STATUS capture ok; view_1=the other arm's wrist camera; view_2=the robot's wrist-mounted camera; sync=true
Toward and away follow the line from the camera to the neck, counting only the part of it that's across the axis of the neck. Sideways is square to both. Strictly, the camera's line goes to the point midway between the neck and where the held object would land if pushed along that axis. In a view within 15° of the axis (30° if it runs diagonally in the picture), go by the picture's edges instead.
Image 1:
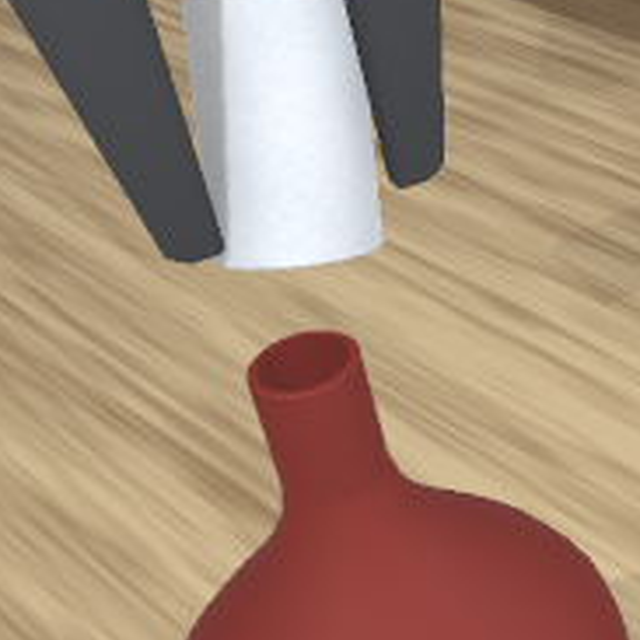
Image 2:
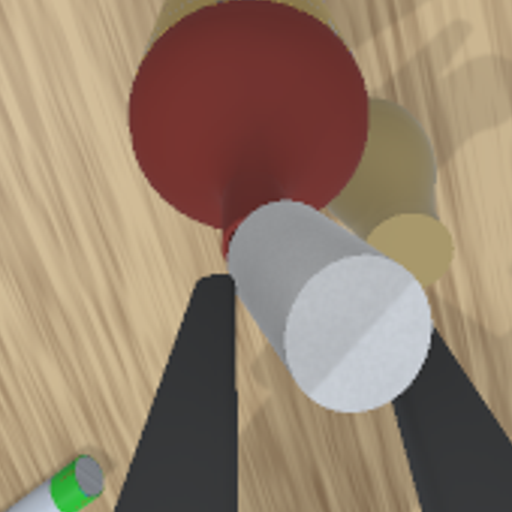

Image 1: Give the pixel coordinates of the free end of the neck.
(303, 362)

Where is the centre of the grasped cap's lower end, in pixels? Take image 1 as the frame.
(298, 252)

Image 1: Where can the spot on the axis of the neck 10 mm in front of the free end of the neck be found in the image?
(281, 289)

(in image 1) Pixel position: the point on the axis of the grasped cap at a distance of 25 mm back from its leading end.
(274, 28)

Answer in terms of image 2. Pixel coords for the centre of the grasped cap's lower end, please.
(283, 257)

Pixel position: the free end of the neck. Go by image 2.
(256, 246)

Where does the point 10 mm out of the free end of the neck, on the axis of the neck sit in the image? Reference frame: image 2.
(258, 282)

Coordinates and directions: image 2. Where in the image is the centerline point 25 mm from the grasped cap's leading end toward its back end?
(344, 317)

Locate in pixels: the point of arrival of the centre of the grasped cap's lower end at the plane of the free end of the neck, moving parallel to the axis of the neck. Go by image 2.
(278, 221)

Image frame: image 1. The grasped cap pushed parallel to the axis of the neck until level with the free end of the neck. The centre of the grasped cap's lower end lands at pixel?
(320, 328)

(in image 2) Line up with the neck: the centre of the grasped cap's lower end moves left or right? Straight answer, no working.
Left

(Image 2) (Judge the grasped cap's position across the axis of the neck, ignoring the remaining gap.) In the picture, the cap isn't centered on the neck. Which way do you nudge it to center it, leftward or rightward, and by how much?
Leftward, 4.2 mm

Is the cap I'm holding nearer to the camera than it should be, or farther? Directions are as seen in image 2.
It's nearer than it should be.

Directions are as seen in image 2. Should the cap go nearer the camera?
No

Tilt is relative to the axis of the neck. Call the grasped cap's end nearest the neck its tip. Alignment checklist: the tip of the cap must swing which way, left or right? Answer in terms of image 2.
right

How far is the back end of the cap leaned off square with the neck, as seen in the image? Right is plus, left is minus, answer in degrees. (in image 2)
14.4°

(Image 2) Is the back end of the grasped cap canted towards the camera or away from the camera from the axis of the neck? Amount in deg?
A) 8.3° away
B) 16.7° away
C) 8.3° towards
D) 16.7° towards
D

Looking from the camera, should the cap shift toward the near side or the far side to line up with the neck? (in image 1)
Near side

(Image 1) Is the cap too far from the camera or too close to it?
Too far from the camera, by 5.6 mm.
